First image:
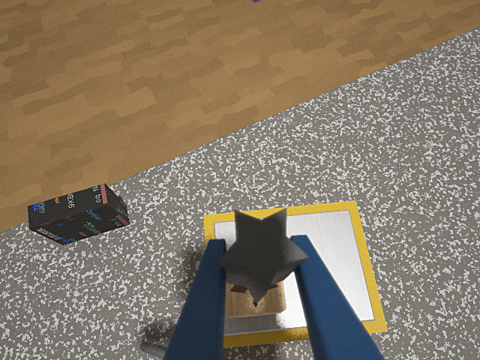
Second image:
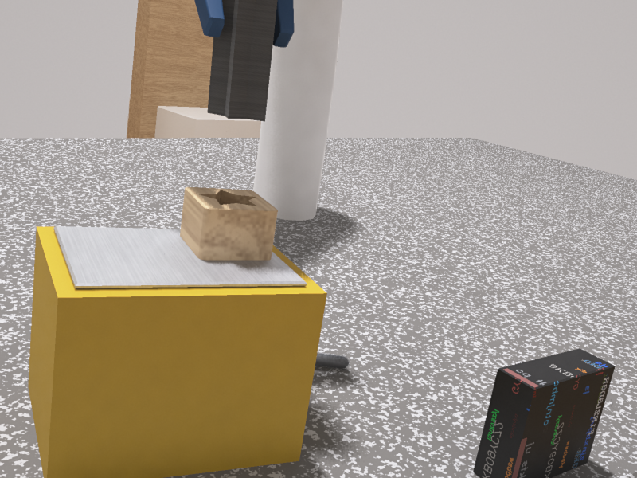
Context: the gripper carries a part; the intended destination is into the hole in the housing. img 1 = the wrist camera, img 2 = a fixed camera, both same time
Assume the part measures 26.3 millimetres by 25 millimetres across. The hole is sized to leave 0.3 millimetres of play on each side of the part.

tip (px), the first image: (254, 272)
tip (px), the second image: (239, 116)
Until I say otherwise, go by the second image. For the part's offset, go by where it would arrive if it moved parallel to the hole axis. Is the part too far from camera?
Yes
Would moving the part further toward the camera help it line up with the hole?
Yes
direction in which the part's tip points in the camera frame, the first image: [0.00, 0.38, 0.93]
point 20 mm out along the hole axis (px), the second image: (236, 154)
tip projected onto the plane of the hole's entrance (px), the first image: (253, 283)
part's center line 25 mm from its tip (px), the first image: (257, 264)
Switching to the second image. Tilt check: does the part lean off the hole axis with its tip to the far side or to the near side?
near side
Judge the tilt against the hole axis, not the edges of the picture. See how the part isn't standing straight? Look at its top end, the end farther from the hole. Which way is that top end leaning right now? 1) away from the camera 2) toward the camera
1
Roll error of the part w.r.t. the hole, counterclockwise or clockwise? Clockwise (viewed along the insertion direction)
clockwise
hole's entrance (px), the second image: (230, 198)
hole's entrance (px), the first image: (253, 280)
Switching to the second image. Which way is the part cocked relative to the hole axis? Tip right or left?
right
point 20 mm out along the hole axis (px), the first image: (253, 275)
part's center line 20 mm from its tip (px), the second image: (243, 69)
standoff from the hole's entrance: 36.4 mm
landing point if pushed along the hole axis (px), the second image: (229, 197)
